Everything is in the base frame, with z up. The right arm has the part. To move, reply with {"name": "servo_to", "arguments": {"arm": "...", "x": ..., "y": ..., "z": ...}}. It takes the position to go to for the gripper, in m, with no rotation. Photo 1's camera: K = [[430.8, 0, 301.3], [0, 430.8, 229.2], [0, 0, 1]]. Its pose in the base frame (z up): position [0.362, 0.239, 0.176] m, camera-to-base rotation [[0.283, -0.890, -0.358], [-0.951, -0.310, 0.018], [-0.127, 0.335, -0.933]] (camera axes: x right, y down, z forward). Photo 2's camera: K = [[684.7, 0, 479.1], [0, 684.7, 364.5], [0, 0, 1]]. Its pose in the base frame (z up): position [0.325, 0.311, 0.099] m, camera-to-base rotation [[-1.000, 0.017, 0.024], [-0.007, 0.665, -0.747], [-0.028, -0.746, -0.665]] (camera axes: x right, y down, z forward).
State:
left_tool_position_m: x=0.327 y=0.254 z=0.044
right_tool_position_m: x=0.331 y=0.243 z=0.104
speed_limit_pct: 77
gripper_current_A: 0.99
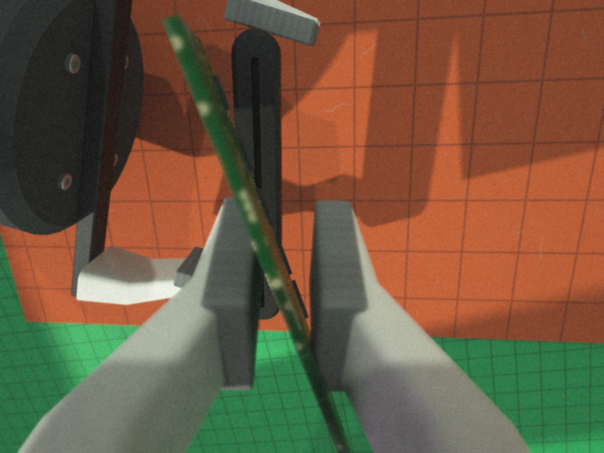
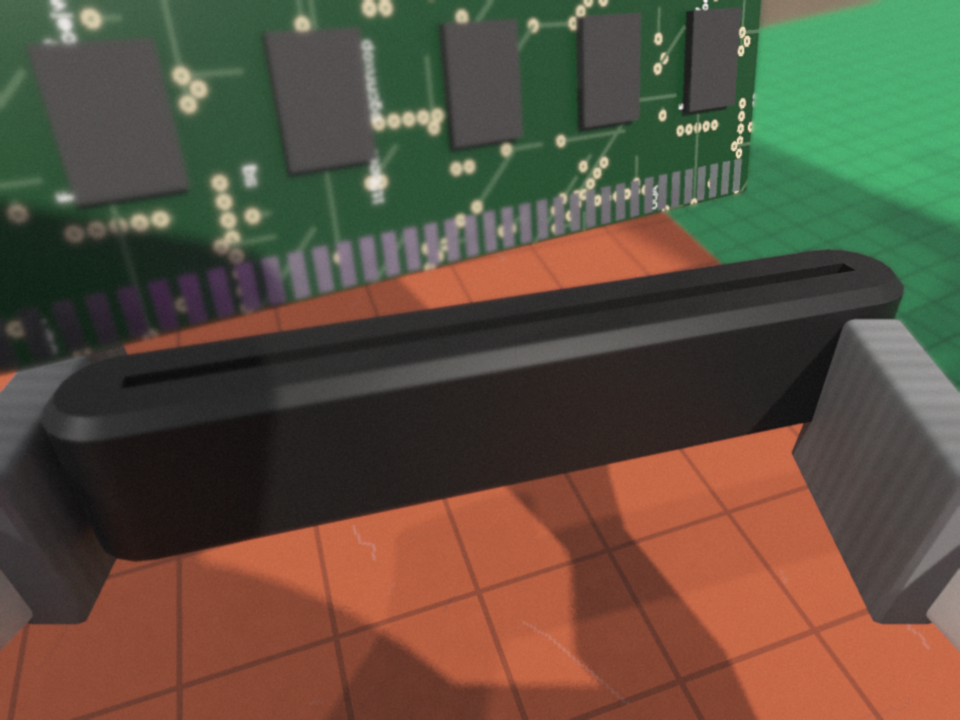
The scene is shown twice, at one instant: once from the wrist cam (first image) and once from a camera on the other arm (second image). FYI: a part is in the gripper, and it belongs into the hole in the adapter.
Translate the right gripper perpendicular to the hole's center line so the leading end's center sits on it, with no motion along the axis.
{"name": "servo_to", "arguments": {"arm": "right", "x": 0.326, "y": 0.241, "z": 0.104}}
